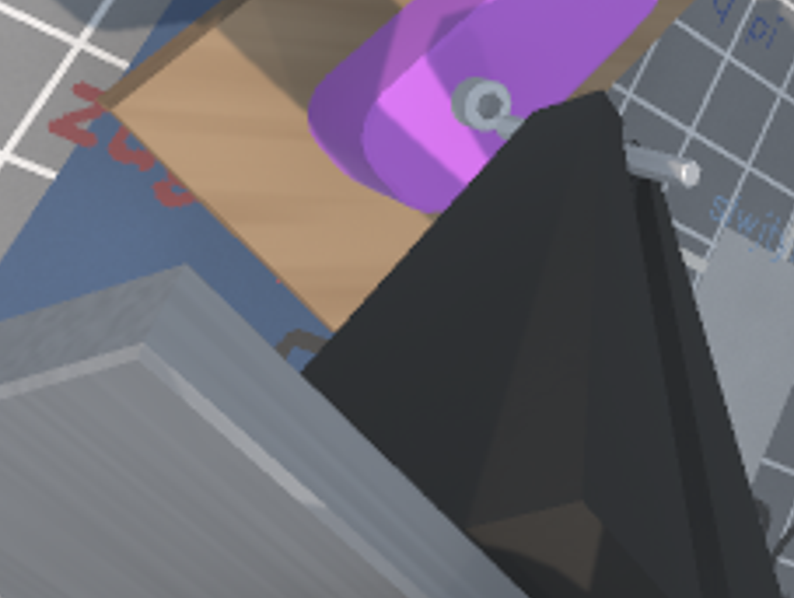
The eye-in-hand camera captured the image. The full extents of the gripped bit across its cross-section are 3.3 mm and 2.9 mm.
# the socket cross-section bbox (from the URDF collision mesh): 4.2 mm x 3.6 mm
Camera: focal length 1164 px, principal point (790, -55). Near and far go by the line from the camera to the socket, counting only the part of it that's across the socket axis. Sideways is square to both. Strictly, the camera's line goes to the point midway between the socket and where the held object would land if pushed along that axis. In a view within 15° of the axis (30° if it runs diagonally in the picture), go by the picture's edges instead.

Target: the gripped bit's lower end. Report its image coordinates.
(504, 126)
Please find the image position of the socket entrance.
(489, 106)
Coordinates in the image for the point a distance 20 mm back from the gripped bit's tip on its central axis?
(603, 151)
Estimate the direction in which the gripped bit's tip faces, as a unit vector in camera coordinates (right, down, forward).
[-0.77, -0.06, 0.63]
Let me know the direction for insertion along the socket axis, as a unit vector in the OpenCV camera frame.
[-0.65, -0.02, 0.76]
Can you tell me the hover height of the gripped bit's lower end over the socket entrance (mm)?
8.2 mm
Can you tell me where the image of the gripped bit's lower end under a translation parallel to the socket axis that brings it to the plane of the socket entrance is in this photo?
(477, 118)
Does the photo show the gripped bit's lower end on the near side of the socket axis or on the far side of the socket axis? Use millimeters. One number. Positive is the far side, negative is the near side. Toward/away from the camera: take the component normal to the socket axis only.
-1.3
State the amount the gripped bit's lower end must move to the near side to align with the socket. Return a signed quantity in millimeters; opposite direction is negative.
-1.3
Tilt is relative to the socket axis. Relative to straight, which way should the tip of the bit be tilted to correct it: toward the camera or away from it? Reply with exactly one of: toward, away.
away
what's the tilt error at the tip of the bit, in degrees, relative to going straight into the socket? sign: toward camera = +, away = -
+10°
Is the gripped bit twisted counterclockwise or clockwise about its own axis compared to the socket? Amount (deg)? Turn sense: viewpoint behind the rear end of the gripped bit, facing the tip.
Hard to tell from this view: somewhere between 20° clockwise and 18° counterclockwise. I'd look again from closer, or from another side.
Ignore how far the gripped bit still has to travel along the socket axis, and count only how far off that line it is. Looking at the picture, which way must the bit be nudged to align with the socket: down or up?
Up
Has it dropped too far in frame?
Yes
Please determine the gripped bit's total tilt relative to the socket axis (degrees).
10°
